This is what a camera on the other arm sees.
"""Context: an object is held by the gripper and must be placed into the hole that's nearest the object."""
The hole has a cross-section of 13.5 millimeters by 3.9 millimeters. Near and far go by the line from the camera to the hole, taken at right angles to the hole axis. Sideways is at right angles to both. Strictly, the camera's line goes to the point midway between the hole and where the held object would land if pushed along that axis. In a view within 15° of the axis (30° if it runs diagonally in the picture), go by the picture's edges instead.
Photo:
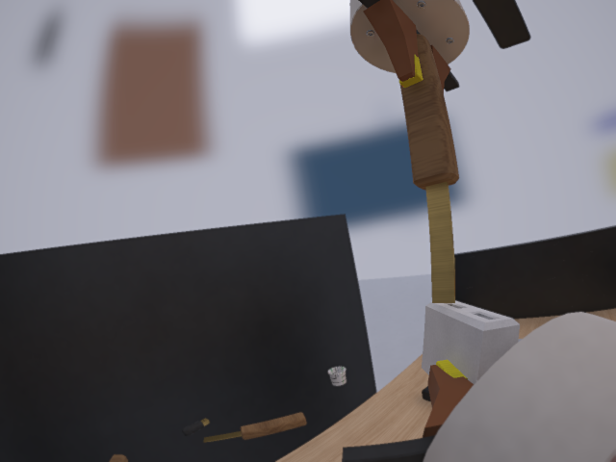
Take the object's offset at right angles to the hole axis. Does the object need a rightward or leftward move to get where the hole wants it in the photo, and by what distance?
Rightward, 5 mm
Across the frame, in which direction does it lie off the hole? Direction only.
left
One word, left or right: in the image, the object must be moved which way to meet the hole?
right
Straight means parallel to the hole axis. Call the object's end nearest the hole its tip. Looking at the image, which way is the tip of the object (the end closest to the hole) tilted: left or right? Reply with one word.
right
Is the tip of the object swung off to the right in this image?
Yes.
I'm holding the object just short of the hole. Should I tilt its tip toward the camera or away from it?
Away from the camera.
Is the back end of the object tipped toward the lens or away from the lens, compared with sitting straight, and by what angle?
Away from the lens, 5.3°
